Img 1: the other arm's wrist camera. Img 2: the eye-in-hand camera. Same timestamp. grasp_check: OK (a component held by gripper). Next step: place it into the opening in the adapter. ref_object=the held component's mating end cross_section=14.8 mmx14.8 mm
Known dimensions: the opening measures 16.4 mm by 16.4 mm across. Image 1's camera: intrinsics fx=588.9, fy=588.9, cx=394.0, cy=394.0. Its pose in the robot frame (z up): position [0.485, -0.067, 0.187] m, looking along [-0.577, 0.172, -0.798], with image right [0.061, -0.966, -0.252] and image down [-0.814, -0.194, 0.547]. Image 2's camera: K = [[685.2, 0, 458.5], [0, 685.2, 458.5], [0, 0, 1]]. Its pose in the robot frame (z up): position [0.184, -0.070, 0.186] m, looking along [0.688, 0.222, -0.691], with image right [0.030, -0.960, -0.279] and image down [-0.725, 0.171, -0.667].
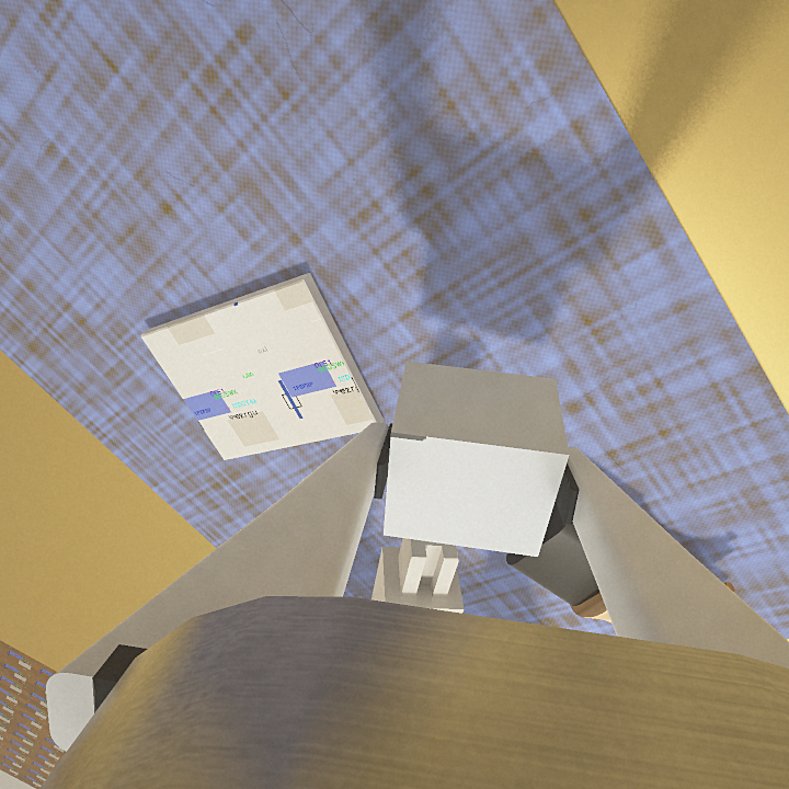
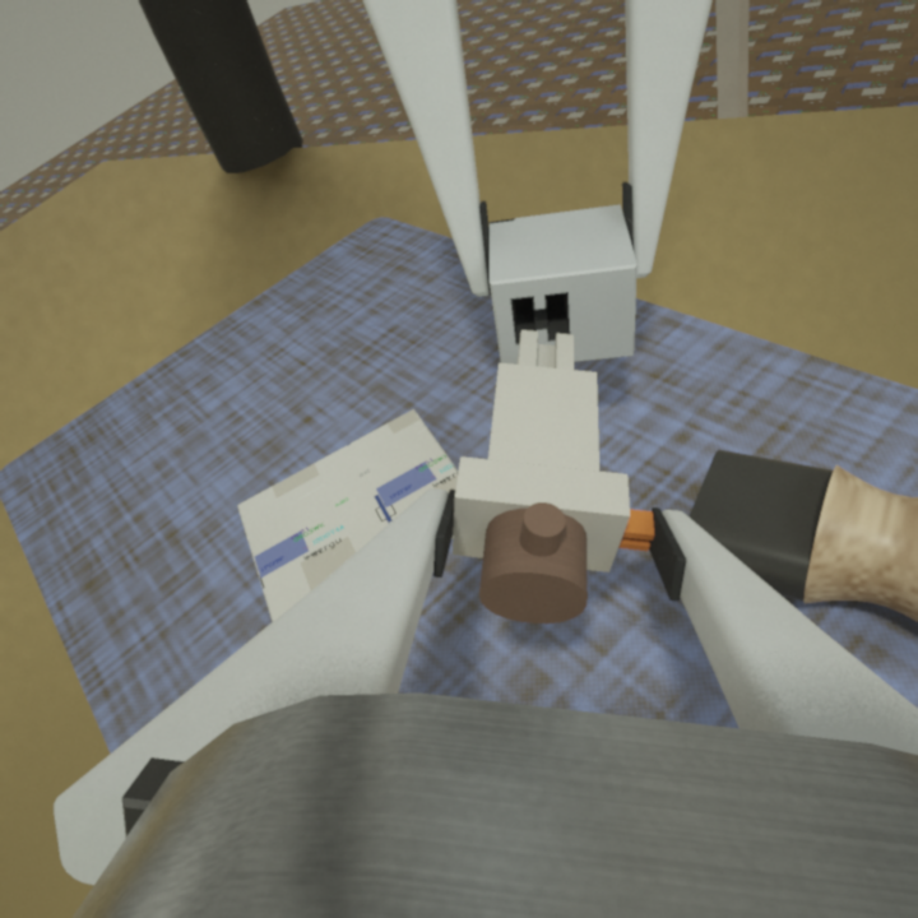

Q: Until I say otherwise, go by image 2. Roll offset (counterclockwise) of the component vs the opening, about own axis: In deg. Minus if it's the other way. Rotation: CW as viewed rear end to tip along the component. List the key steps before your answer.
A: Across its tip, its midline runs from (520, 349) to (568, 354)
Matched to the opening, that would run from (520, 352) to (568, 350)
So it's rolled about 11° clockwise
Final answer: -11
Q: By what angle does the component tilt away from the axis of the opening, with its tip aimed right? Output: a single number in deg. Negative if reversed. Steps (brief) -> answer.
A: Tip at (544, 351)
50 mm back along its center line: (538, 485)
If it were straight, that would be at (556, 480)
The difference has a component of 18.4 px left
At about 4.18 px/mm, that's 18.4 / 4.18 = 4.4 mm
Its rear end leans asin(4.4 / 50) = 5° that way, so its tip points right
Final answer: 5
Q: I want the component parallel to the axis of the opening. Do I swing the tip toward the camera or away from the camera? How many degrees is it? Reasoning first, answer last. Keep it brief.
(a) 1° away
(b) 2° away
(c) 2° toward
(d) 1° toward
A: If it were straight, the component would be seen about 38° from end-on
It's seen about 40° from end-on
Its rear end leans 40 - 38 = 2° away from the camera, so its tip points toward the camera
Final answer: b
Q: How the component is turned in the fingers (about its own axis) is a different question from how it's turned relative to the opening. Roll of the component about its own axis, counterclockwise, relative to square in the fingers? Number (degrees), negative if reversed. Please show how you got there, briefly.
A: Across its tip, its midline runs from (520, 349) to (568, 354)
Square in the fingers, that would run from (520, 349) to (568, 353)
So it's rolled about 2° clockwise
Final answer: -2
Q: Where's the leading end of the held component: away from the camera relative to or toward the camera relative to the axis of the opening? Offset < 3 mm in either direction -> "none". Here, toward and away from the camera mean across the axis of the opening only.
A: none
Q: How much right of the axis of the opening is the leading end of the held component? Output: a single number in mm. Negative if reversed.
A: 0.1
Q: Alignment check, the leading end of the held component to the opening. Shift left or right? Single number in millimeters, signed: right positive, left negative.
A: -0.1
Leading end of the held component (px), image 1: (432, 538)
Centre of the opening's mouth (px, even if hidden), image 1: (437, 505)
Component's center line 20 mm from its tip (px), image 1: (421, 576)
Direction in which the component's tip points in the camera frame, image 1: [0.14, -0.78, -0.61]
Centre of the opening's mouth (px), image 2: (541, 319)
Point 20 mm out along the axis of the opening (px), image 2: (544, 360)
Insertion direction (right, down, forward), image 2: [0.03, -0.72, 0.69]
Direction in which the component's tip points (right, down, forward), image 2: [0.11, -0.75, 0.65]
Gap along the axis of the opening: 15.2 mm
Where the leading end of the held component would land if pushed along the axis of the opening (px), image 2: (541, 321)
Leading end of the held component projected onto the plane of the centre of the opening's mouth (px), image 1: (437, 503)
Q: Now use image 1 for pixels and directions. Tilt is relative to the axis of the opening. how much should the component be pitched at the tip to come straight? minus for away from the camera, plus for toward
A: -2°
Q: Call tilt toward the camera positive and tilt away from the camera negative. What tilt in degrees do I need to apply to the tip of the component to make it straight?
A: -2°
